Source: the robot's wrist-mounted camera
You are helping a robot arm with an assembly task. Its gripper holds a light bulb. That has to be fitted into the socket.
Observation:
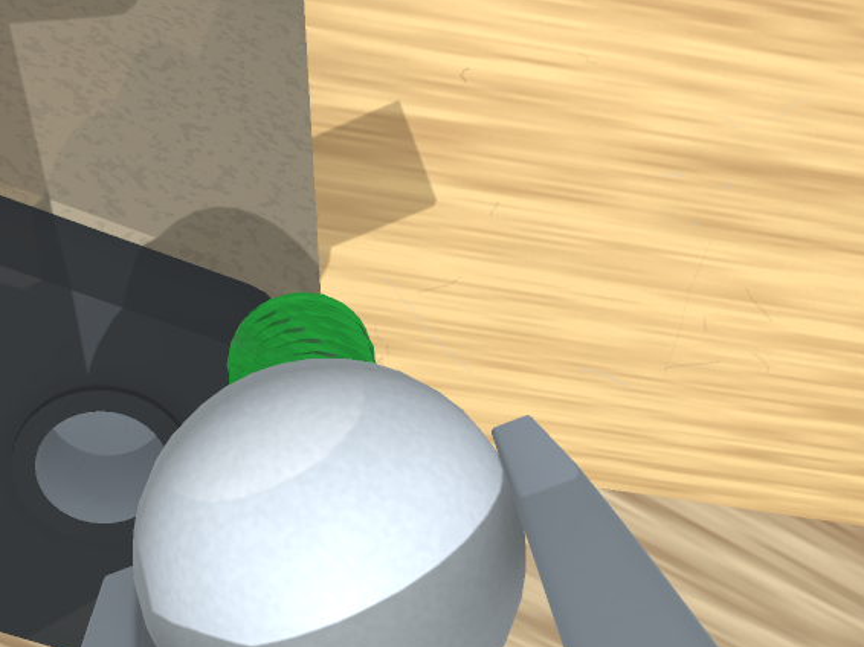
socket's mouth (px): (102, 468)
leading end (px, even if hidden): (300, 354)
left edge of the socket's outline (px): (35, 470)
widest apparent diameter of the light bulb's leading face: 134 px
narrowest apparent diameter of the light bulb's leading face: 116 px
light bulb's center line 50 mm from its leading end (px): (336, 631)
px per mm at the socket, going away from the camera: 6.4
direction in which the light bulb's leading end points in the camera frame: [0.01, -0.58, 0.82]
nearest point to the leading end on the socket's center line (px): (98, 523)
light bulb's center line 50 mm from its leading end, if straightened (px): (341, 629)
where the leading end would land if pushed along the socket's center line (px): (292, 304)
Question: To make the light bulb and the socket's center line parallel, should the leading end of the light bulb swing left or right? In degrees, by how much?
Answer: 0°
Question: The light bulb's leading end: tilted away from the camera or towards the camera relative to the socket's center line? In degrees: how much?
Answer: 0°
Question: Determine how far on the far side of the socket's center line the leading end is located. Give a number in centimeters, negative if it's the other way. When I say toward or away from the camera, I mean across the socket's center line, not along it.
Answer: -2.32
